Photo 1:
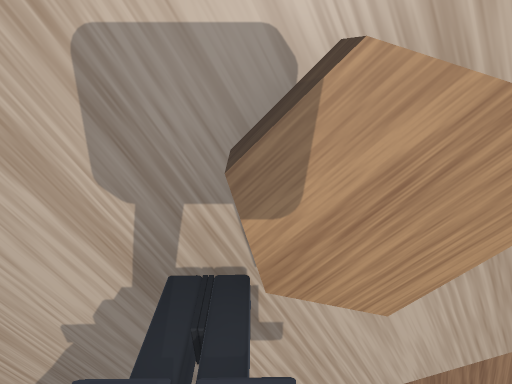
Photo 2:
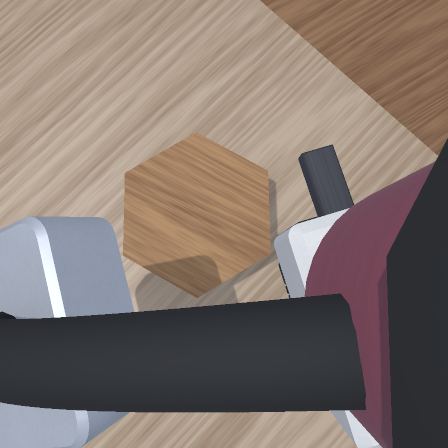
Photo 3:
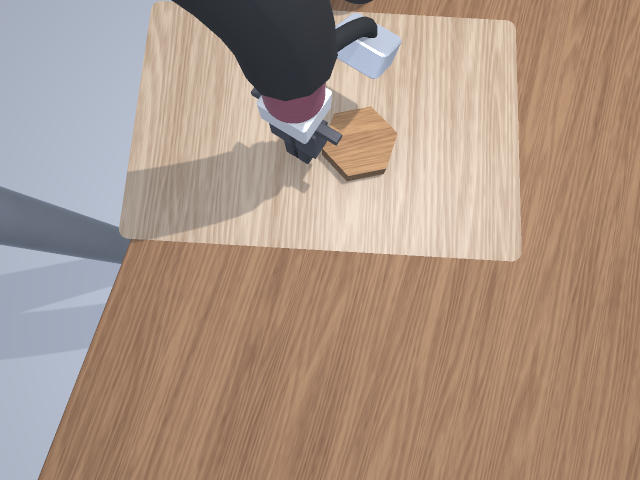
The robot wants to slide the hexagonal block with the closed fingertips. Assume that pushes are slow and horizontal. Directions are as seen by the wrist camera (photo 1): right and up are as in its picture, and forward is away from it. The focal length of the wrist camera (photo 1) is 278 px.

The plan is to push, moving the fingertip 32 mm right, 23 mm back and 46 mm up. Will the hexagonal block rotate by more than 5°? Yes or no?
Yes
